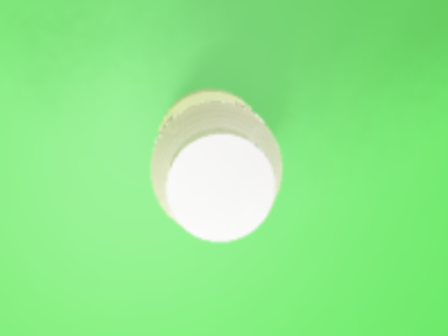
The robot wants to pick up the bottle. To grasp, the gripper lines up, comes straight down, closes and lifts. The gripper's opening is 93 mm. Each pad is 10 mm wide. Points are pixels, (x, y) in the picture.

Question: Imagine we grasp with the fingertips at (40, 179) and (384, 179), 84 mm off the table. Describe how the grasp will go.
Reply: It's held firmly, and lifts cleanly.
